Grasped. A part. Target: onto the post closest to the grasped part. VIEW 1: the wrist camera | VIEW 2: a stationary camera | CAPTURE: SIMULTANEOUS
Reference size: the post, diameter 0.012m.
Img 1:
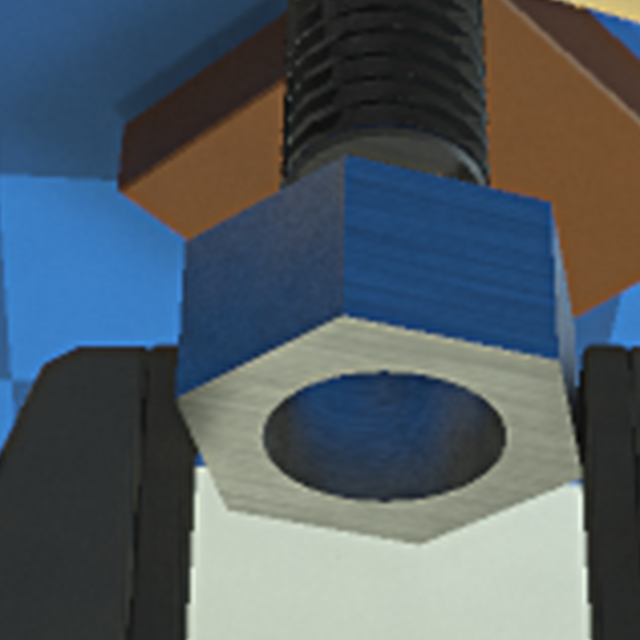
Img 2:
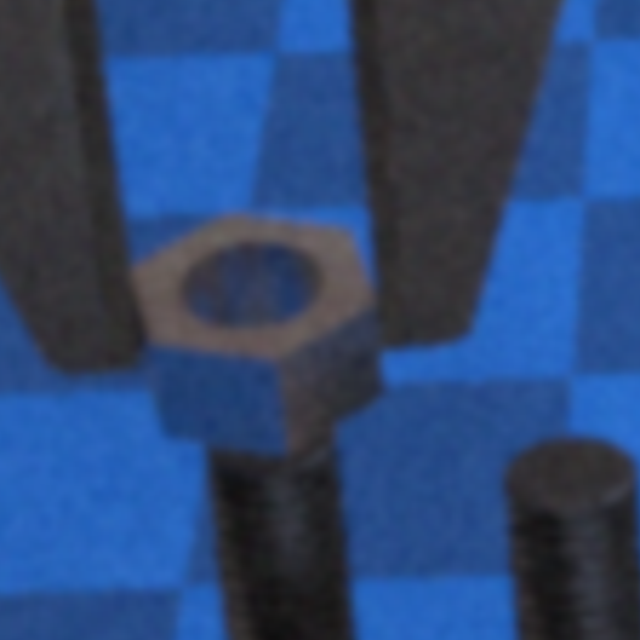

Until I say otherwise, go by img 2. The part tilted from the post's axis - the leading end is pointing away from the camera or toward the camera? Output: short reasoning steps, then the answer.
Leading end at [263, 382]
10 mm back along its center line: [252, 286]
If it were straight, that would be at [252, 280]
The difference has a component of 5.7 px toward the camera
At about 5.95 px/mm, that's 5.7 / 5.95 = 1.0 mm
Its rear end leans asin(1.0 / 10) = 6° that way, so its leading end points away from the camera
So: away
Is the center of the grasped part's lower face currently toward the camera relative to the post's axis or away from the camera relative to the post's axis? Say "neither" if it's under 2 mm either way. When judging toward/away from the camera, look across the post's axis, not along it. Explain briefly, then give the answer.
Img 2: leading end at [263, 382], post at [269, 435]
Img 1: leading end at [384, 280], post at [385, 206]
Let g be the gap along the axis, d the offset away from img 2's camera, and s the offset to the right in img 2
s ≈ -0.1 mm
In img 2 it looks 4.6 mm out along the axis: 0.85 g + 0.52 d = 4.6
In img 1 it looks 4.0 mm out along the axis: 0.72 g - 0.69 d - 0.04 s = 4.0
Solving: g = 5.5 mm, d = -0.1 mm
So: neither
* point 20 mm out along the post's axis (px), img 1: [386, 495]
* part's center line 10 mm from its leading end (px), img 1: [384, 436]
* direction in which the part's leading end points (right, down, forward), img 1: [0.00, -0.84, 0.55]
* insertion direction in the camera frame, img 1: [0.00, -0.78, 0.63]
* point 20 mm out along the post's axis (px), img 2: [248, 232]
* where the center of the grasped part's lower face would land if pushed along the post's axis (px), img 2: [269, 436]
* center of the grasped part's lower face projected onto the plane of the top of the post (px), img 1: [384, 207]
